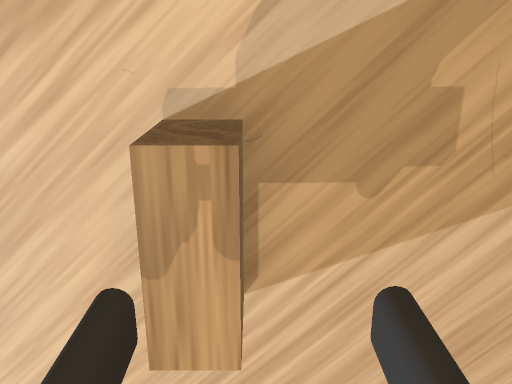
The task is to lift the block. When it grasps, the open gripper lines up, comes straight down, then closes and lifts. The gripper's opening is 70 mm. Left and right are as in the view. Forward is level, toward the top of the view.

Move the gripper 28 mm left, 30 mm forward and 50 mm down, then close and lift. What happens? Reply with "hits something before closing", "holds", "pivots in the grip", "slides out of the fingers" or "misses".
holds

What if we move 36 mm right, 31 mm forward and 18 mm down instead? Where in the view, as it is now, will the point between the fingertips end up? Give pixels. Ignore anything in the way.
(366, 199)

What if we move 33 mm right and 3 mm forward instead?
(363, 306)

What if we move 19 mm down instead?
(254, 284)

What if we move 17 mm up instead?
(254, 355)

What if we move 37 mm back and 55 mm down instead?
(253, 317)

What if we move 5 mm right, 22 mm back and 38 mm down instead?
(266, 308)
